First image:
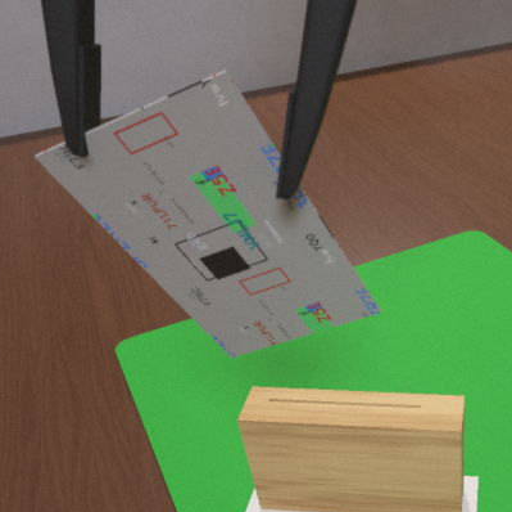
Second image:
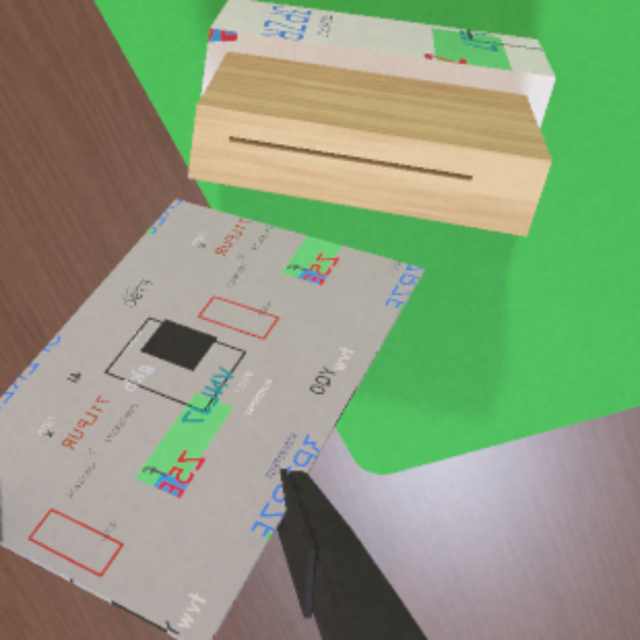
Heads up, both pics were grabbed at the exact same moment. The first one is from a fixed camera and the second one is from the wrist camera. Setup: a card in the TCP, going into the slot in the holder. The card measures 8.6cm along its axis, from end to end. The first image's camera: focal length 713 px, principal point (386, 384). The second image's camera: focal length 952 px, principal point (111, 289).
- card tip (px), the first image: (304, 335)
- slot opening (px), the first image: (343, 403)
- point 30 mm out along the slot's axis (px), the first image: (334, 333)
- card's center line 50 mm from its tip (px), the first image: (214, 225)
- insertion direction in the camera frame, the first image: [0.06, 0.77, 0.63]
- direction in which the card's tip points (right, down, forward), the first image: [0.39, 0.54, 0.75]
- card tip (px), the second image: (292, 232)
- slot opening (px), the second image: (347, 158)
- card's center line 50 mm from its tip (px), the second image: (167, 403)
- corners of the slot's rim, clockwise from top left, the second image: (233, 136), (468, 175), (466, 180), (232, 142)
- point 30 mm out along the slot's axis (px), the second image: (341, 212)
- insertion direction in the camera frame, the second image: [0.25, -0.47, 0.84]
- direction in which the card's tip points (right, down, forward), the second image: [0.54, -0.62, 0.57]
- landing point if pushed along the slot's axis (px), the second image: (305, 172)
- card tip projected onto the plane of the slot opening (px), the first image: (316, 411)

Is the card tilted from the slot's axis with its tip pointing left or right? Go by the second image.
right

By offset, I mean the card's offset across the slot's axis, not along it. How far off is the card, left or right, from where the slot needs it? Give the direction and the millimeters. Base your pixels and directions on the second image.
9 mm left

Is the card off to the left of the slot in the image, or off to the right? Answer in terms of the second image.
It's off to the left.

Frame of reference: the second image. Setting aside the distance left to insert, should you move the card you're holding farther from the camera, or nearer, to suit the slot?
Nearer

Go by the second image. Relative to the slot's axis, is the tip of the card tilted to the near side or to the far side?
near side

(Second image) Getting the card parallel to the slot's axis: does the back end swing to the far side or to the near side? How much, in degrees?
near side, 17°

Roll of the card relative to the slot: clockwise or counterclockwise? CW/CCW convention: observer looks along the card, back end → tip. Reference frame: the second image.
counterclockwise

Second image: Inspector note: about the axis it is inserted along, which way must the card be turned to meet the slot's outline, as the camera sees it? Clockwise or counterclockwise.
clockwise
